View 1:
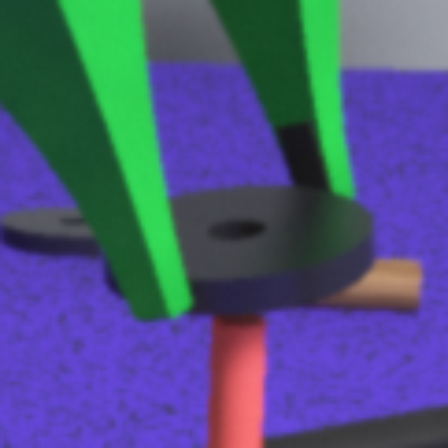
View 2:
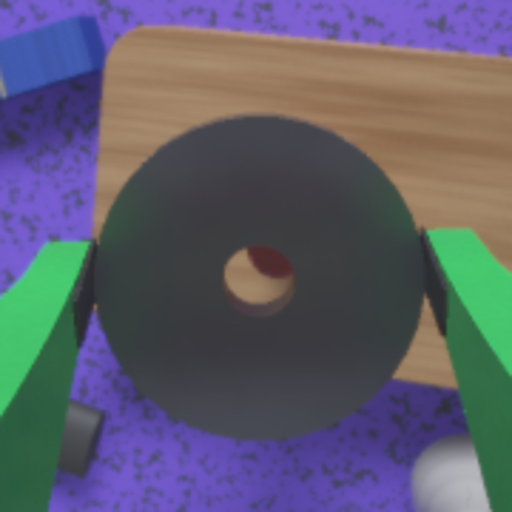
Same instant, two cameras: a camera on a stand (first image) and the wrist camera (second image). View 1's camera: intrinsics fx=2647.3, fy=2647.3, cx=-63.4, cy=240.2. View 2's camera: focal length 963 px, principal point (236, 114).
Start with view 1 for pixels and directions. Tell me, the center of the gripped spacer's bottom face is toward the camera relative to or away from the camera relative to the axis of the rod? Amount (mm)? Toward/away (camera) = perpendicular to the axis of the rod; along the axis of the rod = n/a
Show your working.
View 1: leading end at (239, 266), rod at (238, 316)
View 2: leading end at (258, 269), rod at (275, 250)
Let g be the gap along the axis, d the offset away from view 1's camera, and s the offset to the right in view 1
s ≈ -0.2 mm
In view 1 it looks 7.5 mm out along the axis: 0.97 g + 0.22 d = 7.5
In view 2 it looks 3.2 mm out along the axis: 0.27 g + 0.9 d - 0.34 s = 3.2
Solving: g = 7.4 mm, d = 1.2 mm
=> away, 1.2 mm
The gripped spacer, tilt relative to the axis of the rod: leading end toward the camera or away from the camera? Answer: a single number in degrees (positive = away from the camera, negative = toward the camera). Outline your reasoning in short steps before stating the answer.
If it were straight, the gripped spacer would be seen about 78° from end-on
It's seen about 69° from end-on
Its rear end leans 78 - 69 = 9° toward the camera, so its leading end points away from the camera
=> 9
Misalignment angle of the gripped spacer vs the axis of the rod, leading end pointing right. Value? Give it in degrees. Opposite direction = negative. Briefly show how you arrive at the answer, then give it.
Leading end at (239, 266)
10 mm back along its center line: (233, 202)
If it were straight, that would be at (241, 199)
The difference has a component of 7.8 px left
At about 6.84 px/mm, that's 7.8 / 6.84 = 1.1 mm
Its rear end leans asin(1.1 / 10) = 6° that way, so its leading end points right
=> 6
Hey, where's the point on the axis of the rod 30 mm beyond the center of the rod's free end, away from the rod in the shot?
(246, 116)
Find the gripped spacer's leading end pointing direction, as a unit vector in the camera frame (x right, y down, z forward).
[0.12, 0.94, 0.33]
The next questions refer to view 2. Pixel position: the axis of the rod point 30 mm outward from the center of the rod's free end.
(228, 313)
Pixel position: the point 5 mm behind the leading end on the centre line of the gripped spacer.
(259, 280)
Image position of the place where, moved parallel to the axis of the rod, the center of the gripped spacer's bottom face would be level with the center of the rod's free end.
(268, 256)
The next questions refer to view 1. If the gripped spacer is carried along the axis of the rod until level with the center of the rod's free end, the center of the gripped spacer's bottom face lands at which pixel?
(237, 314)
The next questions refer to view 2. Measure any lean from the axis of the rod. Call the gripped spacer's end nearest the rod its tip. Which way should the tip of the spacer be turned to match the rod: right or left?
Right
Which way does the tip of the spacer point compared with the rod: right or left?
Left
